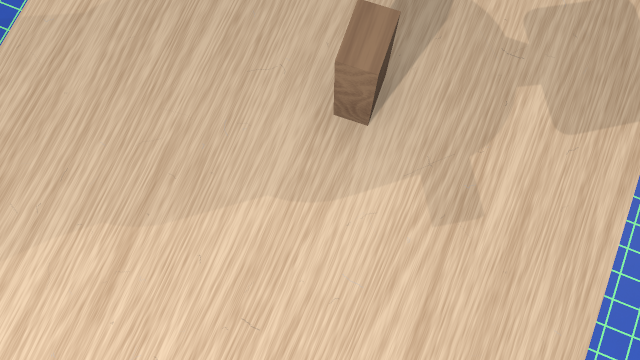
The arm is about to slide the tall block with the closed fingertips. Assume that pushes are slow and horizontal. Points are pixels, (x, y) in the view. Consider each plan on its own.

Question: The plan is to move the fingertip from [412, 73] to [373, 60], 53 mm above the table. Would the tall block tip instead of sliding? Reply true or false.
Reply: true

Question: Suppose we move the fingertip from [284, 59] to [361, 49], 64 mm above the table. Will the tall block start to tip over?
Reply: Yes.
